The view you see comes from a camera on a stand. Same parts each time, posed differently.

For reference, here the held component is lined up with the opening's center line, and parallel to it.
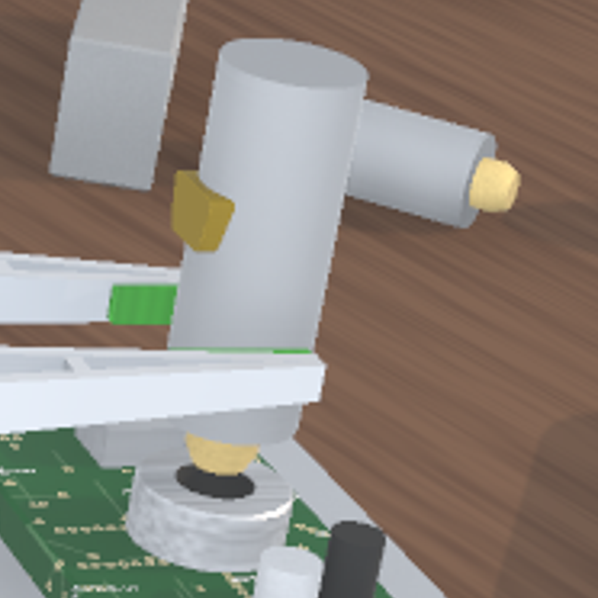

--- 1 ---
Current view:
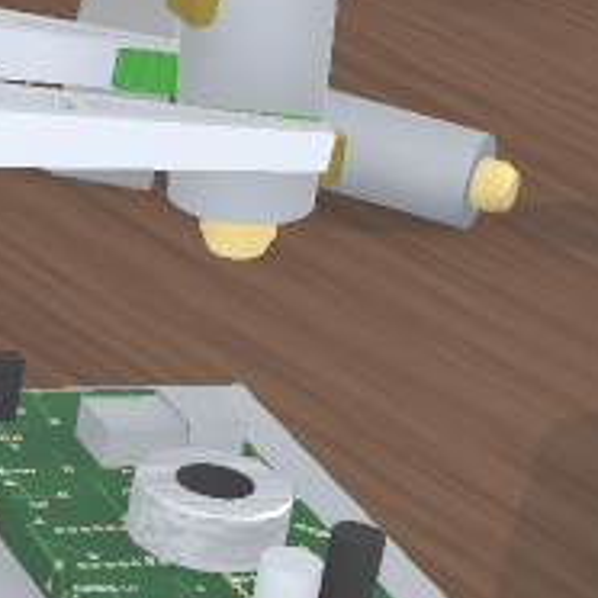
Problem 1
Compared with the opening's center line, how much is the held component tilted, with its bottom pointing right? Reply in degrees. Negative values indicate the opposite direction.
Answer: 5
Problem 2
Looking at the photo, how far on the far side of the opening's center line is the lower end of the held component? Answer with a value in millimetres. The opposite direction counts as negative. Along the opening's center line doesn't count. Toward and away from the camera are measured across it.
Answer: -1.1
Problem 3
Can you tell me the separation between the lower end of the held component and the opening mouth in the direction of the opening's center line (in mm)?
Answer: 28.1 mm

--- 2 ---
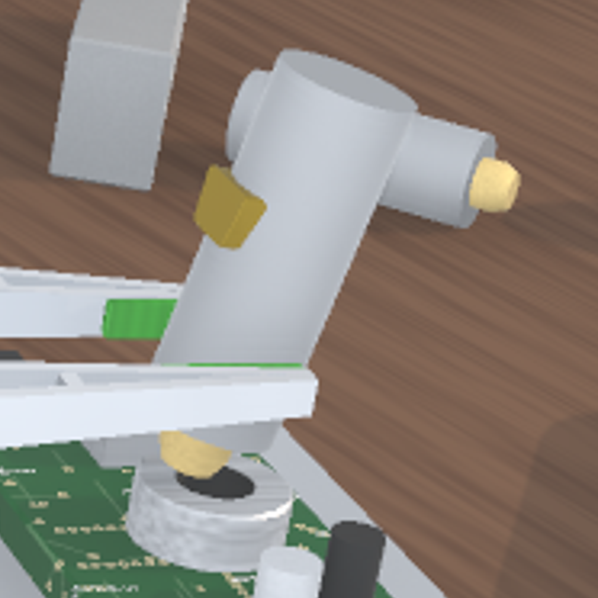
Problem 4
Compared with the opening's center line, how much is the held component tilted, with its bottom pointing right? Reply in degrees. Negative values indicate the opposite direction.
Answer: -12
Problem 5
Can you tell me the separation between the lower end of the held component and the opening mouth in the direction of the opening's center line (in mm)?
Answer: 1.4 mm

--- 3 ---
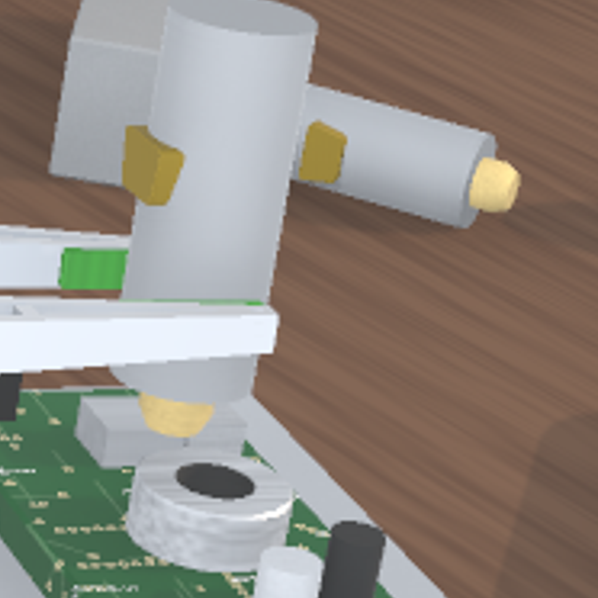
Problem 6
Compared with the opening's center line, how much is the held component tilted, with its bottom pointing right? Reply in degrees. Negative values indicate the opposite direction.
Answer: 1
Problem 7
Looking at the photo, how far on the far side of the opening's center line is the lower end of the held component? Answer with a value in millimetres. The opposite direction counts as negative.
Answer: -3.1
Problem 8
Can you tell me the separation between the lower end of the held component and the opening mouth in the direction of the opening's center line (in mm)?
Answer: 7.0 mm

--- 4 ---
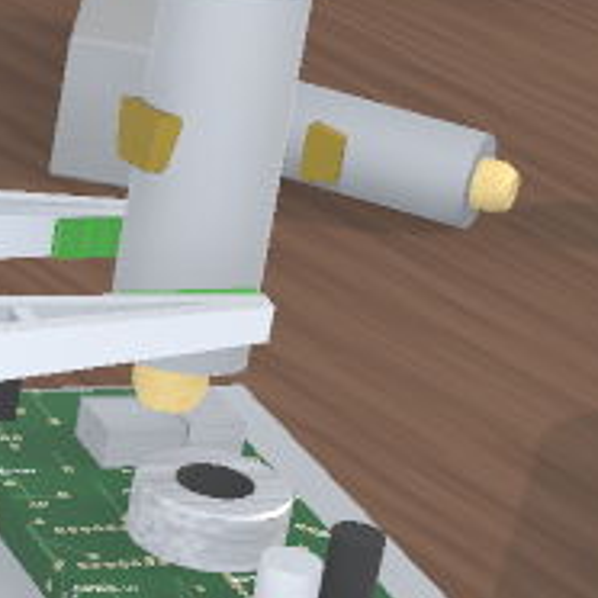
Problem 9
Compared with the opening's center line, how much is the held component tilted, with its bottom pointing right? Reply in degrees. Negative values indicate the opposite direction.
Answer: 1
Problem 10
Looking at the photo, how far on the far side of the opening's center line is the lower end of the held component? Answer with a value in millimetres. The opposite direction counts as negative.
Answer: -3.6
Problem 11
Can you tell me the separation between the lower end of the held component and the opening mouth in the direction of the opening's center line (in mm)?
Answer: 9.7 mm
